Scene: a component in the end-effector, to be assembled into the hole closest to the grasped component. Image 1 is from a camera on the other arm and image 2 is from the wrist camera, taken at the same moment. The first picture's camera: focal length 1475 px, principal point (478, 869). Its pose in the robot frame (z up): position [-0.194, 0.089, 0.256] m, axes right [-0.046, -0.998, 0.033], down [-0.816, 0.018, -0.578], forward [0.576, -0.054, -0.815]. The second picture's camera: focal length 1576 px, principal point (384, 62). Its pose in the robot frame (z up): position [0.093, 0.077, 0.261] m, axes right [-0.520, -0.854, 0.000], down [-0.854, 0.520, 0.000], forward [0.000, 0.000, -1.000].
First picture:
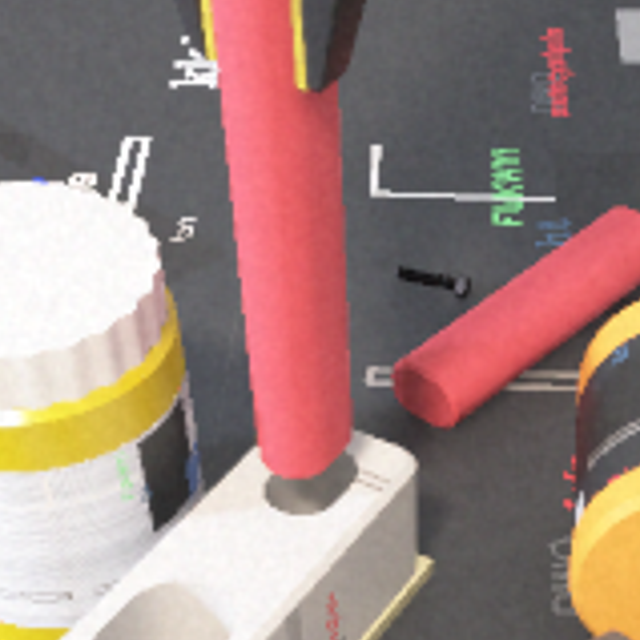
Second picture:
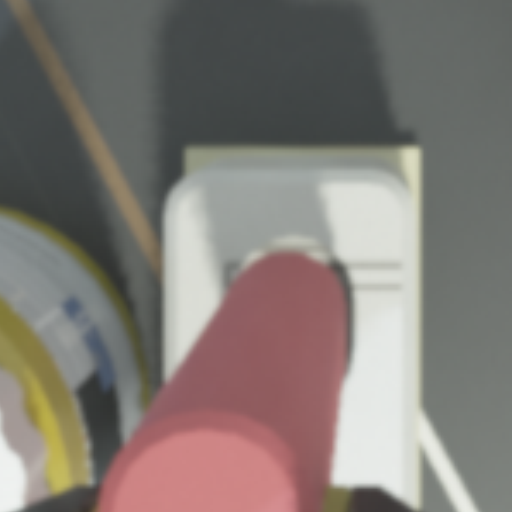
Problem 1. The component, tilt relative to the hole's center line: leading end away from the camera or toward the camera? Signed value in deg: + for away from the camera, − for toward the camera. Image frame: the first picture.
0.1
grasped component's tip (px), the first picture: (306, 448)
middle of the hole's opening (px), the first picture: (311, 480)
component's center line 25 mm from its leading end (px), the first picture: (299, 348)
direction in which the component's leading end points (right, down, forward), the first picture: [-0.04, 0.58, 0.82]
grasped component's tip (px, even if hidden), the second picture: (287, 335)
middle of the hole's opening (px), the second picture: (294, 324)
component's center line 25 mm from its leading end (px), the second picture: (274, 371)
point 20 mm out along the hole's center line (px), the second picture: (285, 350)
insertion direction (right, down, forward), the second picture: [0.00, 0.00, 1.00]
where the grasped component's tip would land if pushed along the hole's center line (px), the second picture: (290, 325)
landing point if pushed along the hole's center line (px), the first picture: (309, 479)
